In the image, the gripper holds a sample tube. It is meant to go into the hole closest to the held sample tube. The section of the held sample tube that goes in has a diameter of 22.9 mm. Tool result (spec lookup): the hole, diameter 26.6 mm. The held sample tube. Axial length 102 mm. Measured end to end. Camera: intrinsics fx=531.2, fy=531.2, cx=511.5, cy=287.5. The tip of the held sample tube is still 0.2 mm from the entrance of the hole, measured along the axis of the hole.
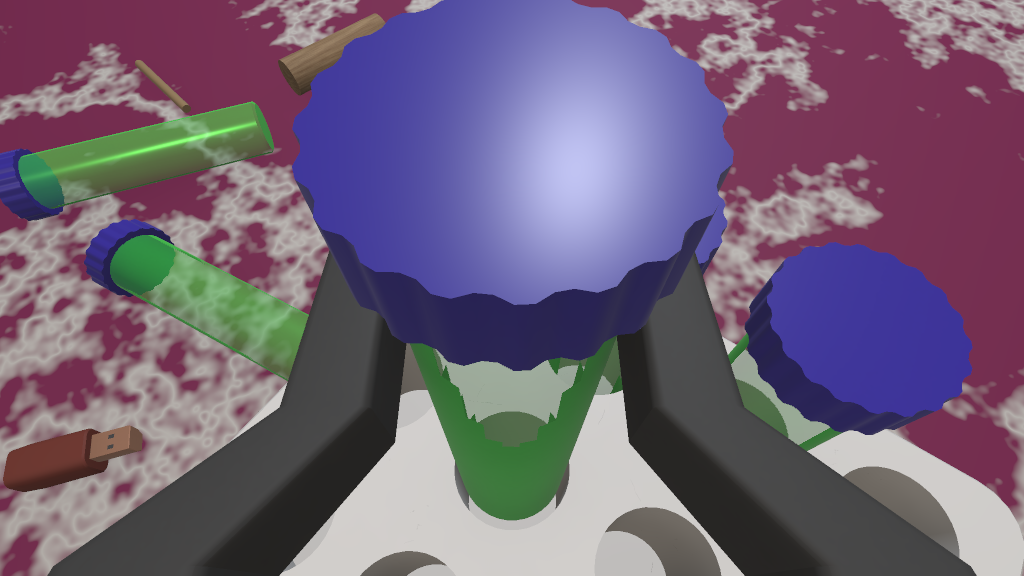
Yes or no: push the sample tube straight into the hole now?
Yes. It's lined up and straight, so slide it straight in.

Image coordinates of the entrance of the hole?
[512, 467]

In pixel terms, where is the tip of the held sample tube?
[512, 467]

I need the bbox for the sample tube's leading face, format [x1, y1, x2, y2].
[467, 423, 556, 515]

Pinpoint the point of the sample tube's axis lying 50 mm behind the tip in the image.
[512, 391]

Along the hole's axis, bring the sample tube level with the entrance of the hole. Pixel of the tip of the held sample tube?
[512, 467]

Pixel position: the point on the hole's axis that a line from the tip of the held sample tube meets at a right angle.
[511, 467]

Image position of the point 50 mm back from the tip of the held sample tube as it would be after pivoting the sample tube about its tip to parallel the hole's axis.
[511, 394]
